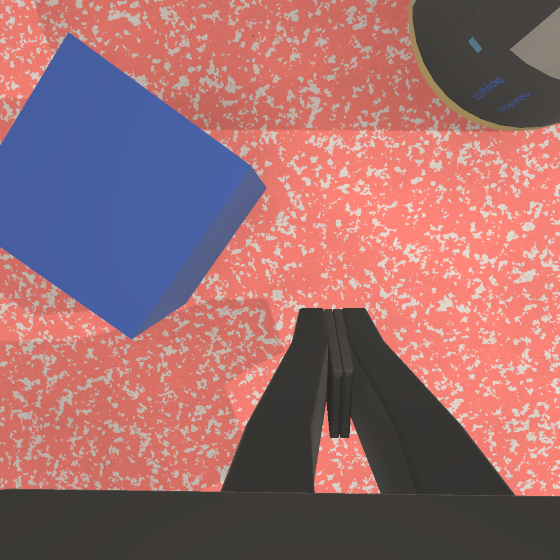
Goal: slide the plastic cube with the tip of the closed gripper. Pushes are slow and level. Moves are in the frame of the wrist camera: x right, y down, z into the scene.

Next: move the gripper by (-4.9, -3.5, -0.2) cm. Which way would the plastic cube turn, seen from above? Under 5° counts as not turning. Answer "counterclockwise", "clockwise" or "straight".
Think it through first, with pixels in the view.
The push goes from (331, 338) to (160, 215).
In the view, it goes mostly left.
The center of mass is at (140, 199).
The push's line passes through the center of mass.
Pushing left, through the center of mass, slides it with almost no turn.
Answer: straight
